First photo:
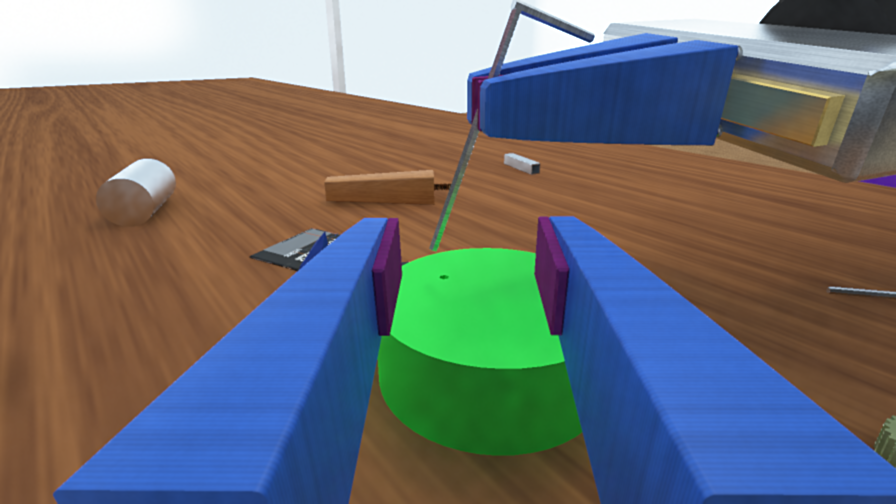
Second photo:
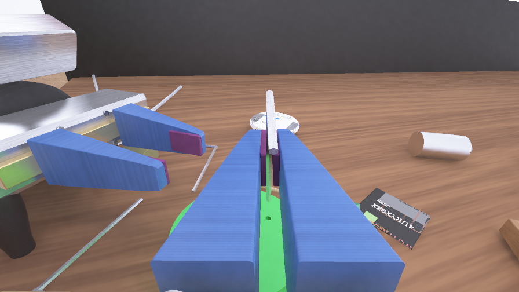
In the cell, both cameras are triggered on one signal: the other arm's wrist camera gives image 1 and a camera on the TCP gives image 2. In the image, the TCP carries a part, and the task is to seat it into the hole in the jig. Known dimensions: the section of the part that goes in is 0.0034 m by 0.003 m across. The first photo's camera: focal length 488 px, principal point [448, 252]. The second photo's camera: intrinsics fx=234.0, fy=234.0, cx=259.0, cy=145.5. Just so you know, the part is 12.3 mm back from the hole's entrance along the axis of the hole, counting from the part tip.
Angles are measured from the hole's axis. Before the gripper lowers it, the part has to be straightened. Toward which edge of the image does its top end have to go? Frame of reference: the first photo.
Left
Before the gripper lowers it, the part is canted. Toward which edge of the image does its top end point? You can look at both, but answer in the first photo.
Right
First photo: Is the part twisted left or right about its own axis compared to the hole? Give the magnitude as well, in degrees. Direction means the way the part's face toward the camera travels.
Can't tell exactly from this view: somewhere between 39 deg left and 7 deg right. I'd look again from closer, or from another side.
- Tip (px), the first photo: [433, 249]
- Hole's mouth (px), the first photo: [444, 277]
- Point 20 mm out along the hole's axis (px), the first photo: [444, 227]
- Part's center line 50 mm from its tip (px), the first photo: [479, 116]
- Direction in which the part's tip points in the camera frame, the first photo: [-0.32, 0.87, 0.37]
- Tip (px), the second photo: [268, 200]
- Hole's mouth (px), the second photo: [268, 218]
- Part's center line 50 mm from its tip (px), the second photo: [269, 151]
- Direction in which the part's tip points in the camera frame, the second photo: [0.02, 0.67, 0.74]
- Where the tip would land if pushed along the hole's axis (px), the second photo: [267, 213]
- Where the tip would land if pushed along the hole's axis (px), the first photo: [433, 279]
